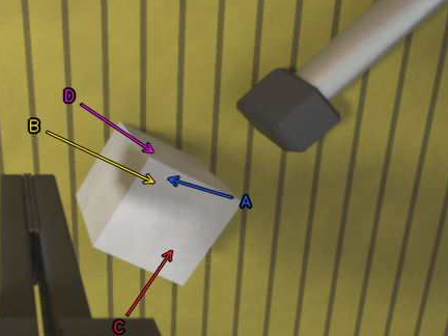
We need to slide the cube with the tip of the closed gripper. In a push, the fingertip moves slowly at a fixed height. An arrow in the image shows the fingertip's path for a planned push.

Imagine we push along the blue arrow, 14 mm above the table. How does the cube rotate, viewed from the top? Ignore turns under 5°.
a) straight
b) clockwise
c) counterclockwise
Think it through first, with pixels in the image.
The push goes from [231, 197] to [169, 178].
In the image, it goes mostly left.
The center of mass is at [149, 198]. Projected to the push's height, it's at [141, 186].
The push's line passes above the center of mass.
Pushing left, above the center of mass, turns it counterclockwise.
Answer: c
